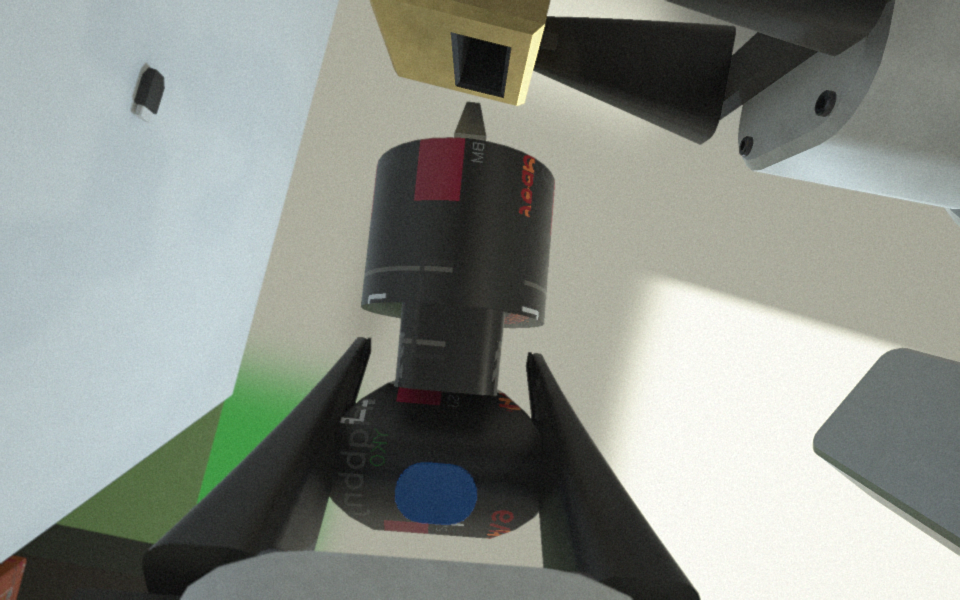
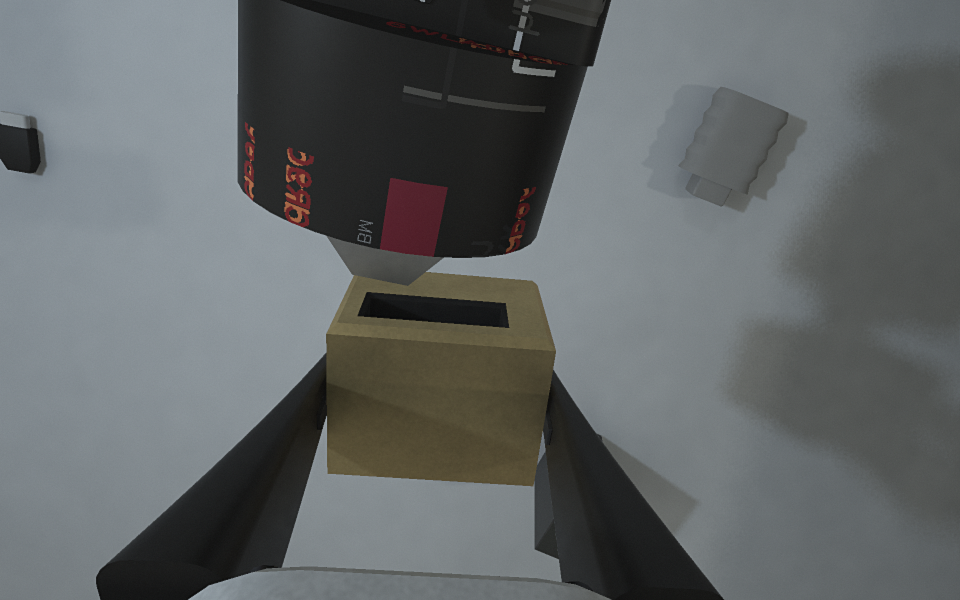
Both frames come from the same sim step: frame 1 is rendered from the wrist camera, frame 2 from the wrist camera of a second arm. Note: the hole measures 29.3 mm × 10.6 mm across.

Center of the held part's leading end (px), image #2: x=381, y=276
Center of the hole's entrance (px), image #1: x=480, y=69
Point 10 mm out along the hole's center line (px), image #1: x=469, y=111
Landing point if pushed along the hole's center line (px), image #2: x=380, y=304
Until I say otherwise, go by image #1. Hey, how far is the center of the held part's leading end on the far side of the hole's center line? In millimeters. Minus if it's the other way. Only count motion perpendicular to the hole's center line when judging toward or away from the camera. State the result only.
11.8
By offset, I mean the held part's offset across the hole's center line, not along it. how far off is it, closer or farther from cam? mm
farther, 11.8 mm
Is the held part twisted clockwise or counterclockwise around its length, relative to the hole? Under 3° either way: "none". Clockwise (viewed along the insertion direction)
none
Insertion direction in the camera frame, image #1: [0.24, -0.97, -0.01]
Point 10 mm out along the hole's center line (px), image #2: x=438, y=265
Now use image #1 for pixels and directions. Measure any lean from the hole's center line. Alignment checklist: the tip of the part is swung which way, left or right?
left
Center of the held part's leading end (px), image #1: x=472, y=112
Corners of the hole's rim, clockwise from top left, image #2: x=370, y=294, x=501, y=304, x=504, y=325, x=362, y=314
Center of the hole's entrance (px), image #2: x=435, y=309
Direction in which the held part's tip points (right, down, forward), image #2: [-0.22, 0.83, 0.52]
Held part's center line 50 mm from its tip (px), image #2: x=420, y=22
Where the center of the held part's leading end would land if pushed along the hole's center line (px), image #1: x=478, y=86
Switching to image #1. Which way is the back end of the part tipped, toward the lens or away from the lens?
Toward the lens
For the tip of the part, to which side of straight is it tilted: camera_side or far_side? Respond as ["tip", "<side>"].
["tip", "far_side"]
